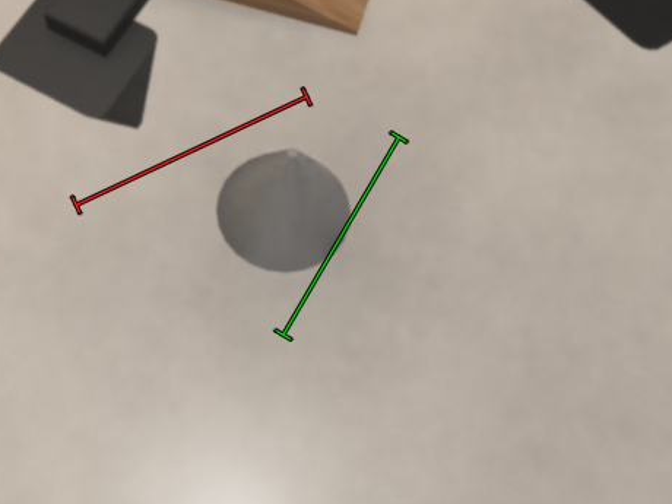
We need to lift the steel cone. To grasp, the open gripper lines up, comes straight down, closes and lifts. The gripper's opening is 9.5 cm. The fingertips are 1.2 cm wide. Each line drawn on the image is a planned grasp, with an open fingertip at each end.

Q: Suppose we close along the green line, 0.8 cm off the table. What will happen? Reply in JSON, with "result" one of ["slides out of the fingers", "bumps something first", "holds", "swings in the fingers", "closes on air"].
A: {"result": "slides out of the fingers"}
